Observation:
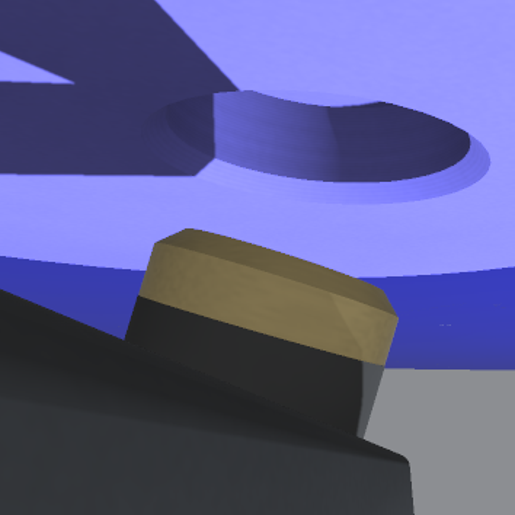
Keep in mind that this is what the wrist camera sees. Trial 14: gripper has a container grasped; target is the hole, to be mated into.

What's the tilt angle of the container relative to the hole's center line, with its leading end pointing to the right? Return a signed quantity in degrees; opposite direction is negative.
15
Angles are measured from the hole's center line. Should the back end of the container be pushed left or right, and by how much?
Right, 15°
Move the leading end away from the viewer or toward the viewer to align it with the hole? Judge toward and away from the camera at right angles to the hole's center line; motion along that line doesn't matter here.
Away
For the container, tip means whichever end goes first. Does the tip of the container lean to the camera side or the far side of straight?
It leans to the camera side, by 7°.
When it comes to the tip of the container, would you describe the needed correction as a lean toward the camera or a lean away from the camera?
Away
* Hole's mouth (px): [325, 159]
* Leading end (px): [288, 262]
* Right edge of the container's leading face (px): [383, 292]
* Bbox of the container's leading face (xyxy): [185, 228, 384, 292]
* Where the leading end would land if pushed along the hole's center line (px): [290, 143]
